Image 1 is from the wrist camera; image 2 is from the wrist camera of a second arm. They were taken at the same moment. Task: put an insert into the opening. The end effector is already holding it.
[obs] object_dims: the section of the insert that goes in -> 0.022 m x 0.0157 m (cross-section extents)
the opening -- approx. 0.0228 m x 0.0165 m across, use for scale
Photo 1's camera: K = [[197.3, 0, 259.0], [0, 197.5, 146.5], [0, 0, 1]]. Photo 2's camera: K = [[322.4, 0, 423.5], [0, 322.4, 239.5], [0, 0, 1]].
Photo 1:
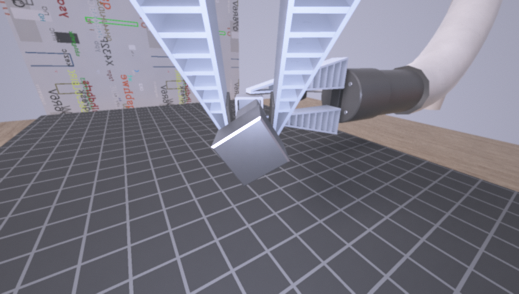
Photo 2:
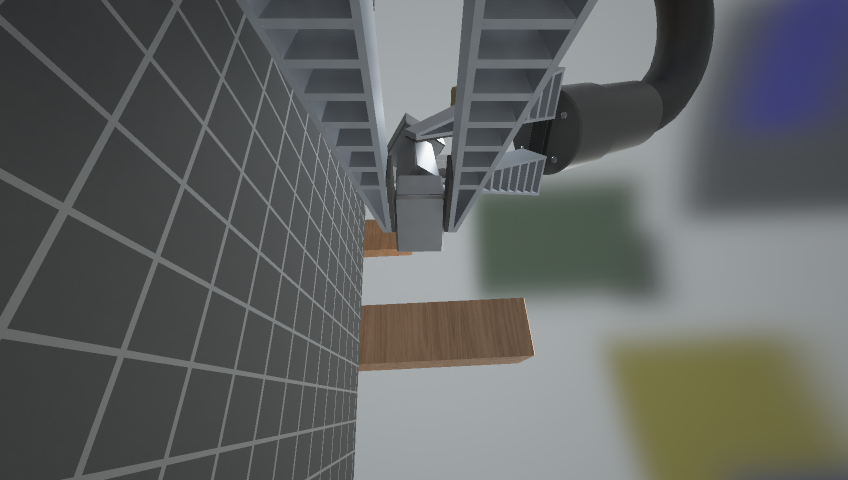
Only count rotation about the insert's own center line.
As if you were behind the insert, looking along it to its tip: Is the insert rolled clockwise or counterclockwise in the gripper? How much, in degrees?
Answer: 32° counterclockwise

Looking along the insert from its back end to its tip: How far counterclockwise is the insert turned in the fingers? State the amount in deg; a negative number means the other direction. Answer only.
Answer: 32

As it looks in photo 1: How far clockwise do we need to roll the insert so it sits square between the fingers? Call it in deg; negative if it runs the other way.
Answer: 32
